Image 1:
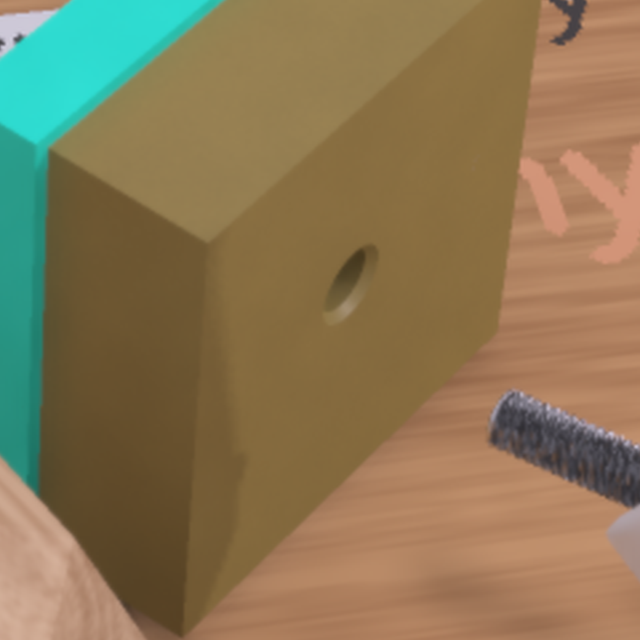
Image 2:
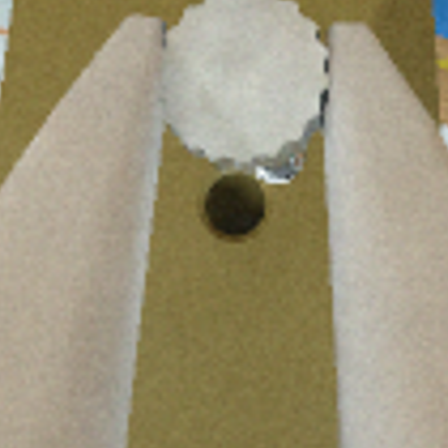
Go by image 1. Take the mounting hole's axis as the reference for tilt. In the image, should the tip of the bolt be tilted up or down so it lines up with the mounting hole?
up
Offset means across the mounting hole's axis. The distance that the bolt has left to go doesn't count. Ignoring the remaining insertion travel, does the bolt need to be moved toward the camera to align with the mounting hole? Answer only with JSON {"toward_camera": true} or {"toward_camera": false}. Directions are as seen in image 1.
{"toward_camera": false}
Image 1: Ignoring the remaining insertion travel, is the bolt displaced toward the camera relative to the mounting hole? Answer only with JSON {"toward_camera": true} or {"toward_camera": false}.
{"toward_camera": true}
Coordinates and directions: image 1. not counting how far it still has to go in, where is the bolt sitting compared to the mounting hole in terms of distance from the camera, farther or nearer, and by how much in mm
nearer, 5.5 mm
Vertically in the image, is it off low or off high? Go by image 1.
Low
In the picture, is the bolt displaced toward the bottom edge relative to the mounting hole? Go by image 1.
Yes
